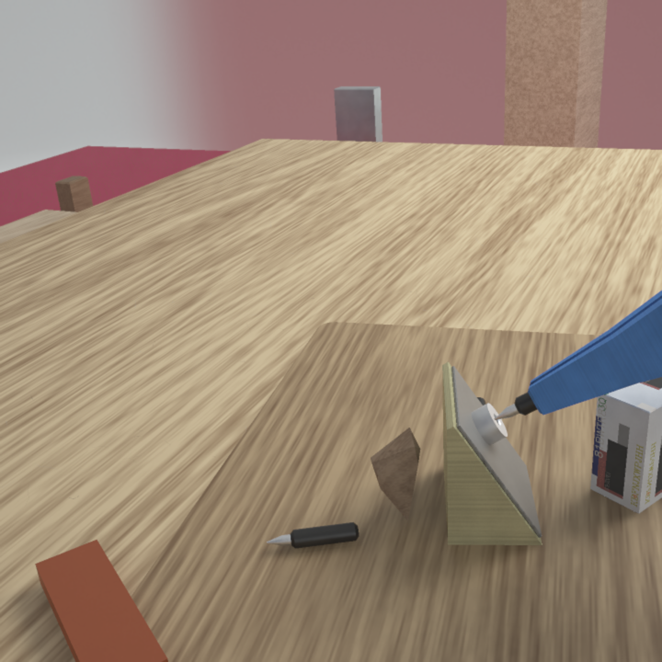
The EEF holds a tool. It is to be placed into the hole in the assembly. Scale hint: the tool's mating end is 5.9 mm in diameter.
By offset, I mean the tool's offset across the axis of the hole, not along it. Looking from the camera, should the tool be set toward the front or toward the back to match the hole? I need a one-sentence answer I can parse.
It should be set toward the back.
